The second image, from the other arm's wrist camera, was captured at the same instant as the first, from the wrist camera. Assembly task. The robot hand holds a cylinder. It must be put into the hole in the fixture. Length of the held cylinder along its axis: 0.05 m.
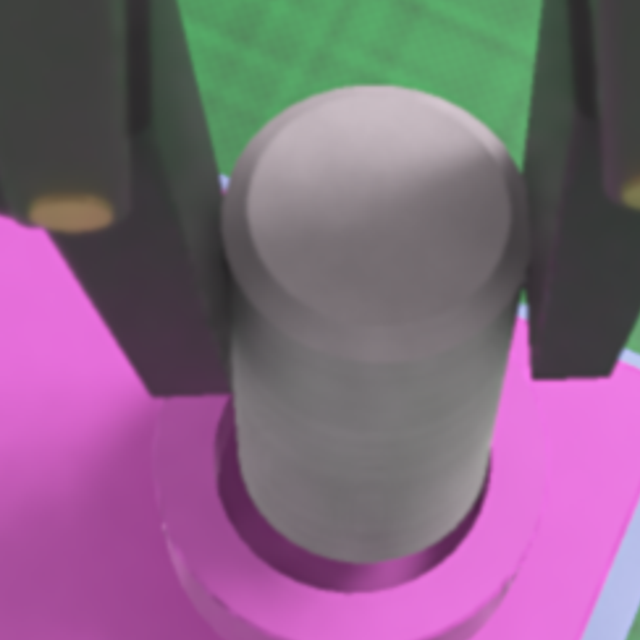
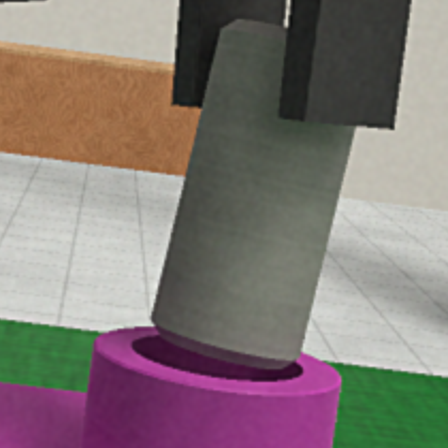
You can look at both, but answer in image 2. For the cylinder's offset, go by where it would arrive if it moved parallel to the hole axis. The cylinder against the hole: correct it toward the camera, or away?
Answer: away

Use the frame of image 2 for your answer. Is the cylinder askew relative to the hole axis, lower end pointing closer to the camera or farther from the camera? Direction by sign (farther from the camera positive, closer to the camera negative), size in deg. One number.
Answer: -4

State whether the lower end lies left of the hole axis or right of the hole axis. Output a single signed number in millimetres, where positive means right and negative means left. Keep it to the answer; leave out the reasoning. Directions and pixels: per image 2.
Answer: 1

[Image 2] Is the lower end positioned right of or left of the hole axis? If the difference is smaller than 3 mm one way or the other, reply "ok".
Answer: ok

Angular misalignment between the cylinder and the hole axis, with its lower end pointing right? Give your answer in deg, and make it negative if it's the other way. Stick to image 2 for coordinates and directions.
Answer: -6

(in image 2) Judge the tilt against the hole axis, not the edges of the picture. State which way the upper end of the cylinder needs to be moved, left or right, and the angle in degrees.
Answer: Left, 6 degrees
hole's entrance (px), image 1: (353, 457)
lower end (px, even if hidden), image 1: (363, 453)
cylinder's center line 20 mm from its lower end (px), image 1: (369, 369)
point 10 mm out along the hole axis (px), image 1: (356, 430)
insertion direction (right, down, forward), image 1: [-0.12, 0.23, 0.97]
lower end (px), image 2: (221, 349)
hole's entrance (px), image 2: (216, 357)
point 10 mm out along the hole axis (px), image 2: (225, 293)
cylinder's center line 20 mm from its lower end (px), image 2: (252, 223)
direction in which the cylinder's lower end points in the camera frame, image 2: [-0.24, 0.97, -0.01]
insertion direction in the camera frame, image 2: [-0.13, 0.99, 0.05]
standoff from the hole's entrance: 1 mm
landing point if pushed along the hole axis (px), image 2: (220, 358)
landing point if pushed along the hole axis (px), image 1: (363, 457)

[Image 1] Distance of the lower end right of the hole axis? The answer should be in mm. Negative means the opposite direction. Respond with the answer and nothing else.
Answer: 1
